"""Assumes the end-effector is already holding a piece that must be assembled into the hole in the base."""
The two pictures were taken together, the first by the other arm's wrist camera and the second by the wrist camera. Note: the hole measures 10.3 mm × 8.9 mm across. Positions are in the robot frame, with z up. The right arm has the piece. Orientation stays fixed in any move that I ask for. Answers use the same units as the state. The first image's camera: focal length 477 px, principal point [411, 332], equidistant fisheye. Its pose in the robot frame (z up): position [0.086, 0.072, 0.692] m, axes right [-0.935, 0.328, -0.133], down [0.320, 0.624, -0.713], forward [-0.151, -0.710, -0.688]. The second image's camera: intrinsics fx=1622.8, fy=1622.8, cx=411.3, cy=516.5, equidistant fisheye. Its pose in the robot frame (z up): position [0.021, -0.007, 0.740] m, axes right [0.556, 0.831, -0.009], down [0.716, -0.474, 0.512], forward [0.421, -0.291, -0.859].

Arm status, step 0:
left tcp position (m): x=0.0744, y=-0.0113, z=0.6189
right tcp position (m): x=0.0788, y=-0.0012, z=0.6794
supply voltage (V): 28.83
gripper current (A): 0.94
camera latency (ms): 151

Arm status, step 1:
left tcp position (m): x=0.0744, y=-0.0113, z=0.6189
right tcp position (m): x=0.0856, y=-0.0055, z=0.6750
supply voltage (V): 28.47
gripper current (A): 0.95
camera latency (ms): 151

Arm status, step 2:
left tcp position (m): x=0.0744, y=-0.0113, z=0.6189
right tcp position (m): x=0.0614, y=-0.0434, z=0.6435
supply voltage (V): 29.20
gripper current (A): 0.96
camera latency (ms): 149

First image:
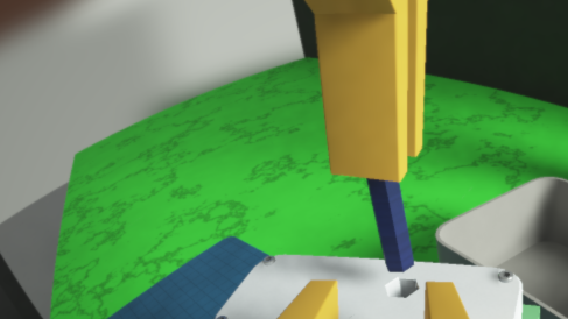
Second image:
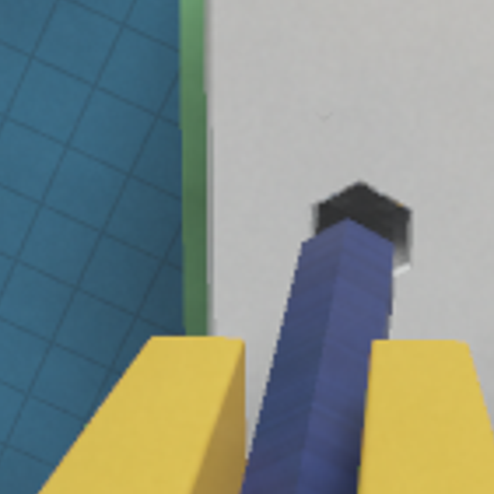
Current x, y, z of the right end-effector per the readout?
x=0.0614, y=-0.0434, z=0.6435
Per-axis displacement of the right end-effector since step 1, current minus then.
x=-0.0242, y=-0.0379, z=-0.0315
